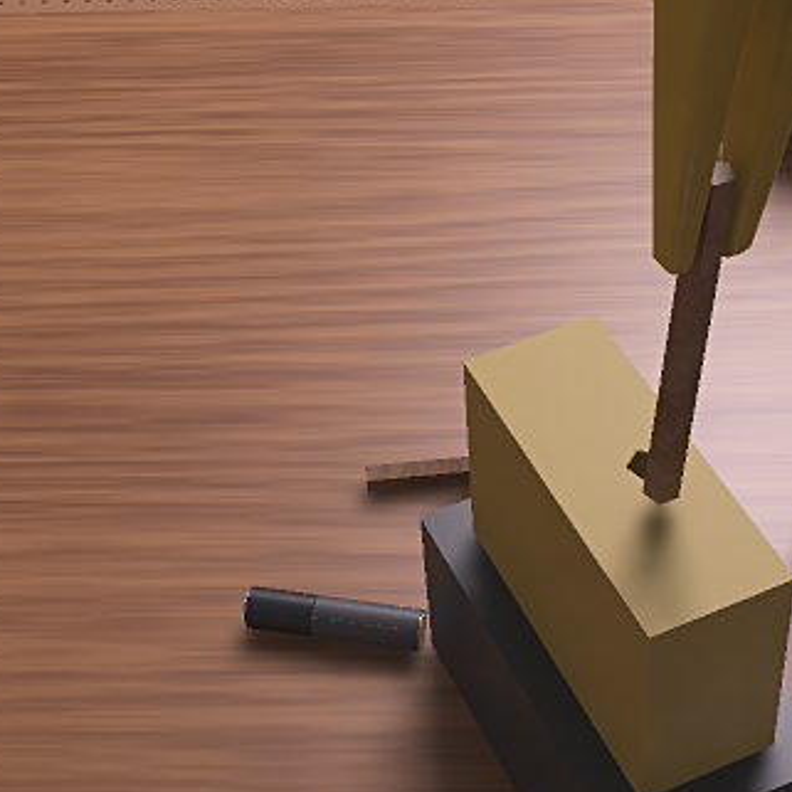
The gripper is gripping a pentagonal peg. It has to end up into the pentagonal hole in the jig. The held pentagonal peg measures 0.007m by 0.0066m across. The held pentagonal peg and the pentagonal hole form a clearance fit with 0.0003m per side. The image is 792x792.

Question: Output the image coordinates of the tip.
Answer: (660, 491)
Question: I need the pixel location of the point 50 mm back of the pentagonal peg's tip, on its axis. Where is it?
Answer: (695, 288)
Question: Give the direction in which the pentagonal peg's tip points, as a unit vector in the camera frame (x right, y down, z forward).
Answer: [-0.03, 0.72, 0.70]
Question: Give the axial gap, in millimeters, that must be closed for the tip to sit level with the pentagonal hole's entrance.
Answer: 3.5 mm
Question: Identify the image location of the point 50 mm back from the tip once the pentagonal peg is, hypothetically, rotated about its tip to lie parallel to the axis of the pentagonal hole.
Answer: (670, 296)
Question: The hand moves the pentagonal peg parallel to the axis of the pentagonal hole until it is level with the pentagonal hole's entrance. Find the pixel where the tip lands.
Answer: (660, 503)
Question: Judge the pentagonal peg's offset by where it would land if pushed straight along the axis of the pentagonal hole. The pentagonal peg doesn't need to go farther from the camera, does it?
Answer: Yes, it does.
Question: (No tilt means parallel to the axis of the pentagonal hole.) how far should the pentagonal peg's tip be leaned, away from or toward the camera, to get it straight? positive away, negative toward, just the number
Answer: +3°
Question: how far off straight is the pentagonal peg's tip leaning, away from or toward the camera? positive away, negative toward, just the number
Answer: -3°
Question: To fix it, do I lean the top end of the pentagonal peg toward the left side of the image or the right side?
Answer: Left side
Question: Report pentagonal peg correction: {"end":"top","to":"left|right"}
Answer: {"end":"top","to":"left"}
